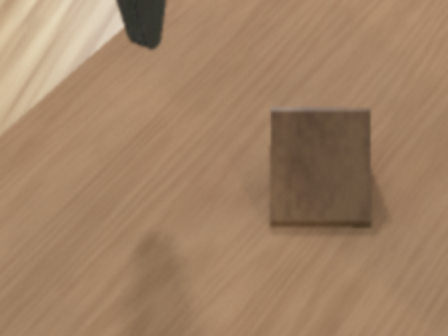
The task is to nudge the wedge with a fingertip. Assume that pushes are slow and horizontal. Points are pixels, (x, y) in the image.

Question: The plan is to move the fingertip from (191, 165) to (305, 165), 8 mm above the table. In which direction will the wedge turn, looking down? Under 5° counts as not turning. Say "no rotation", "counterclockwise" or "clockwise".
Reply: no rotation
